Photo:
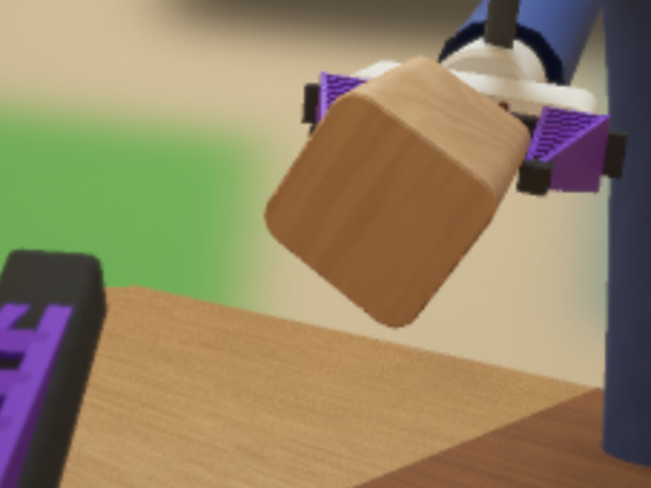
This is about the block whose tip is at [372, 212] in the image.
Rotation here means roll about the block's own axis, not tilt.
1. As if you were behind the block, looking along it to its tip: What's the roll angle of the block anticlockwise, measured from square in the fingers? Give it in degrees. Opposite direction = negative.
28
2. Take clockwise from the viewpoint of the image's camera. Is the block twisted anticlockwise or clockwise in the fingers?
clockwise
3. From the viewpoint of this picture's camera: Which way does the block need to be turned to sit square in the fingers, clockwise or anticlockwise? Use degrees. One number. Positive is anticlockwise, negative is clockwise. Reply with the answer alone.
28
